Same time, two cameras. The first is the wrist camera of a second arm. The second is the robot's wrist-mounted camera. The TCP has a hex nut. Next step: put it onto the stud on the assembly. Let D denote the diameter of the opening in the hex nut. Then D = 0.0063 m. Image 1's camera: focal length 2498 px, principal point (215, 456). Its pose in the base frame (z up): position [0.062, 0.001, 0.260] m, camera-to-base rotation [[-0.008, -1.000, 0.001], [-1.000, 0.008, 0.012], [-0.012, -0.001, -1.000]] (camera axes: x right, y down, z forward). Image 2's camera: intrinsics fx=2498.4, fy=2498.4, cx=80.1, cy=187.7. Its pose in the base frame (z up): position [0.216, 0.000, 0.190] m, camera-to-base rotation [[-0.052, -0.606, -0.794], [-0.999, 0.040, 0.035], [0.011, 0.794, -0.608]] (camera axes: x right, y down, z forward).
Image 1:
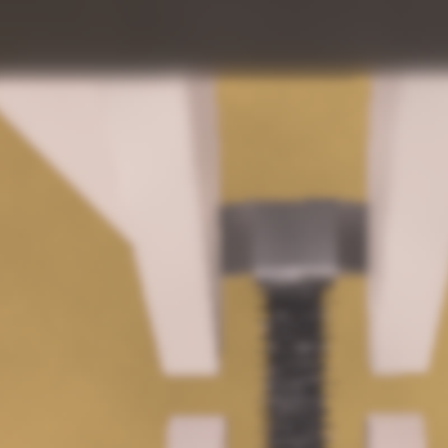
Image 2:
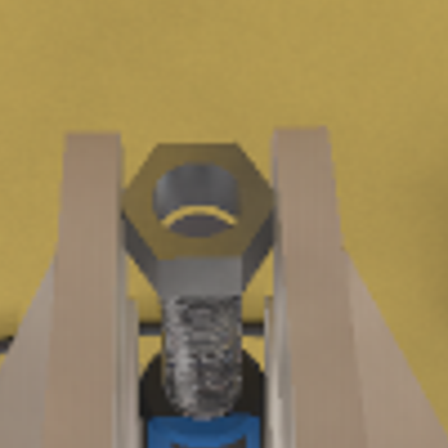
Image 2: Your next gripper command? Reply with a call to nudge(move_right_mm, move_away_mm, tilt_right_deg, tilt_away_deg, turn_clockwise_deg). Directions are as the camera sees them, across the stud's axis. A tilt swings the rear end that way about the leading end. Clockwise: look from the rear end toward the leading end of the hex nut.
nudge(0.0, -0.2, 0, 0, 0)
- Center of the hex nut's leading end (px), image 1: (294, 277)
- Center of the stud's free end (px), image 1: (294, 280)
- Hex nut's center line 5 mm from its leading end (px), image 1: (293, 205)
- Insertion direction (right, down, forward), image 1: [0.01, 1.00, 0.03]
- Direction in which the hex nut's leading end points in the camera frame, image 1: [0.01, 1.00, 0.03]
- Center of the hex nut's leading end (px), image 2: (199, 242)
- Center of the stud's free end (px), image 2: (199, 245)
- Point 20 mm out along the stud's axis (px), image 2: (195, 67)
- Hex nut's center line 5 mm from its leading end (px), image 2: (198, 200)
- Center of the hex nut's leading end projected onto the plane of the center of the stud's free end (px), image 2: (199, 243)
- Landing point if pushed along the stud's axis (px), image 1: (294, 280)
